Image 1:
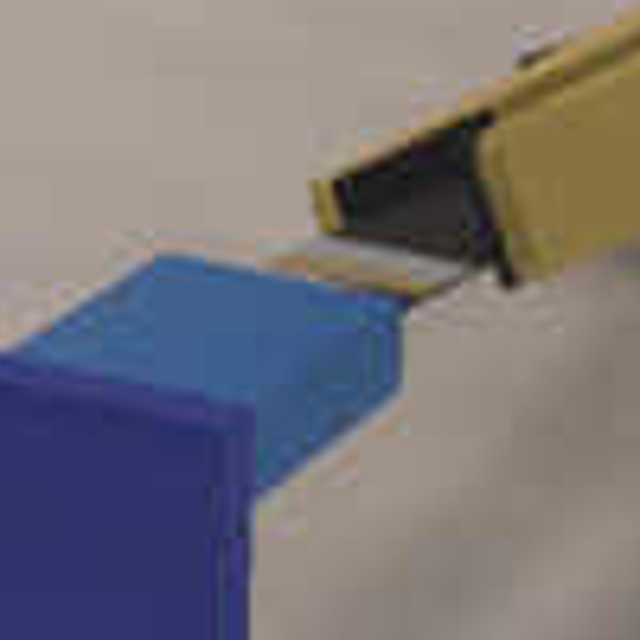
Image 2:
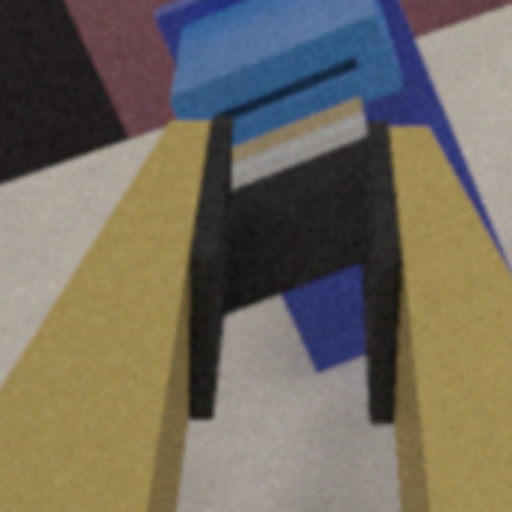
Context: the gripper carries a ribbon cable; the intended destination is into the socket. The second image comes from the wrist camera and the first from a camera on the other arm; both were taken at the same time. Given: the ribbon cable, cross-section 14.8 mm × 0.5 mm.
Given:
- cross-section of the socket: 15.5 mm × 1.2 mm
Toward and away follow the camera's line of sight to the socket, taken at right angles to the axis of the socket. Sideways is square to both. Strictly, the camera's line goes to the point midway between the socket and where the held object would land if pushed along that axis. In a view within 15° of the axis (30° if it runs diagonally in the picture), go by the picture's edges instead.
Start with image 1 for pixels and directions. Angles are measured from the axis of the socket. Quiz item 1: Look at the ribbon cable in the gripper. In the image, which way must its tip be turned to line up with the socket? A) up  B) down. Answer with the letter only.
B

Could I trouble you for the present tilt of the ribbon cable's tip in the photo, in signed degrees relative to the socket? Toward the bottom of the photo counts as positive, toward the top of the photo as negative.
-4°

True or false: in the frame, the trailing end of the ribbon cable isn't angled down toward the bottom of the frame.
False
